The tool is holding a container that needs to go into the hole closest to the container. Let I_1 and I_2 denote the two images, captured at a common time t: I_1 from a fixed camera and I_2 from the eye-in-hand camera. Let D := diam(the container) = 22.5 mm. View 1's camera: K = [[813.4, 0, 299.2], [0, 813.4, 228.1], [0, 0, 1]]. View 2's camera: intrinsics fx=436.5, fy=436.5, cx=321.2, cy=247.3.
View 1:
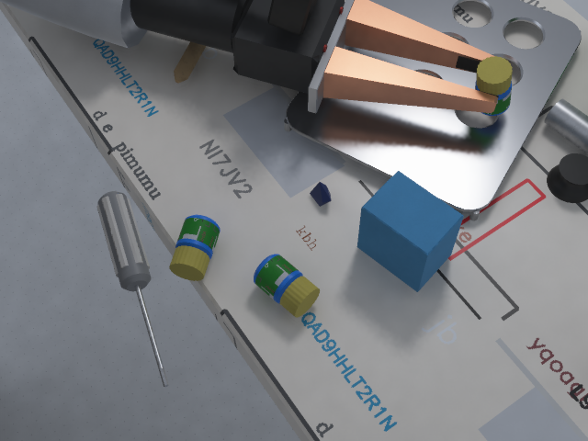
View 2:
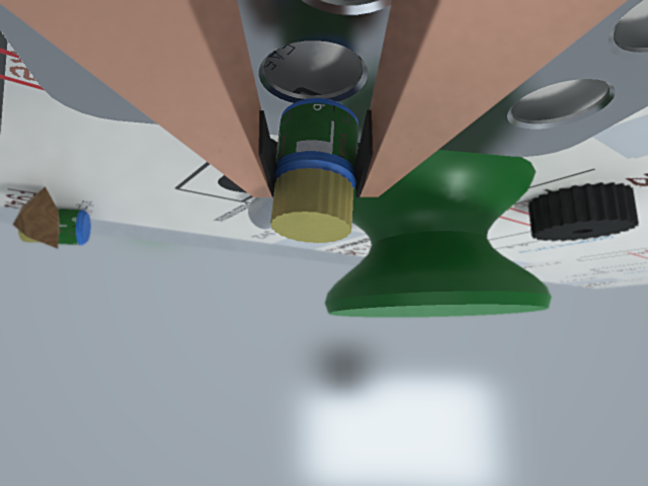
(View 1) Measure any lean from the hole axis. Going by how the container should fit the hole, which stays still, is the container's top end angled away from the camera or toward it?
The top end is angled 5 degrees toward the camera.
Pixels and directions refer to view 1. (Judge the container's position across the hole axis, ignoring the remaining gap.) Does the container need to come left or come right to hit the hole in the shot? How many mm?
Left, 8.4 mm
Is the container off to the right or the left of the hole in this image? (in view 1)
The right
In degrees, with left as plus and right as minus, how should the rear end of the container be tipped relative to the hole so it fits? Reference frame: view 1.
-8°
